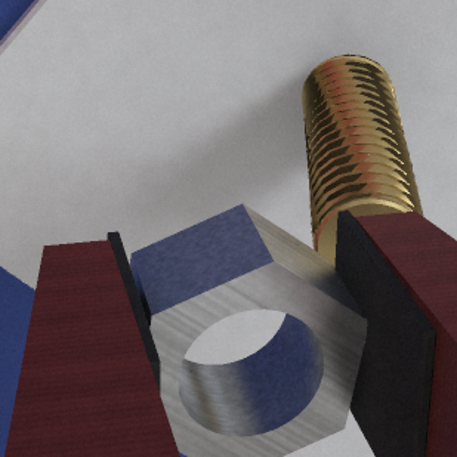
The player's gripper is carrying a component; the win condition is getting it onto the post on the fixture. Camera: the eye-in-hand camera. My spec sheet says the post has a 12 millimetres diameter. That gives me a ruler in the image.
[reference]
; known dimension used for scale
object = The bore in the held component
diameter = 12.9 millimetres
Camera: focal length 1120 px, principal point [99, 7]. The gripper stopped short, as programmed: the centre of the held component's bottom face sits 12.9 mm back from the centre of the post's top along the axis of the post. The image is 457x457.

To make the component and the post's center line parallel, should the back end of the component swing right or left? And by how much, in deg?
left, 16 degrees
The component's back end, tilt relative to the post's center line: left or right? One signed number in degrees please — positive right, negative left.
16
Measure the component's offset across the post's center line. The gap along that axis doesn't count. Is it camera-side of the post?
Yes.
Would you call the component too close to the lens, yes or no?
Yes
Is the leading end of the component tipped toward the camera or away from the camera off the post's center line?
away
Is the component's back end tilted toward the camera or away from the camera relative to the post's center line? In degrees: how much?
toward, 5 degrees
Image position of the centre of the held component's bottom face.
[222, 306]
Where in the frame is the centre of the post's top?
[370, 247]
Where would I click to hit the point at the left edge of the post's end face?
[314, 248]
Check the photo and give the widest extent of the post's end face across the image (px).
113 px
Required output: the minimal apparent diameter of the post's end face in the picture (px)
90 px
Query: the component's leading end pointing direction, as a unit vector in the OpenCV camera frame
[-0.15, -0.32, 0.94]
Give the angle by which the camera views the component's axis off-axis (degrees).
37 degrees
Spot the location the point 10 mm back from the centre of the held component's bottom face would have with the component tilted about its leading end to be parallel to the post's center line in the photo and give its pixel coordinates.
[219, 383]
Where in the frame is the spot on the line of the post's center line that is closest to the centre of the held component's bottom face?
[383, 331]
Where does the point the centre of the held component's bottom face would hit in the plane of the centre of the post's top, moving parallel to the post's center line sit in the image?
[225, 225]
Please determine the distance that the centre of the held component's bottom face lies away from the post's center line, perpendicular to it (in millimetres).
15.1 mm
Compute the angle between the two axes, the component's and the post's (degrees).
17 degrees
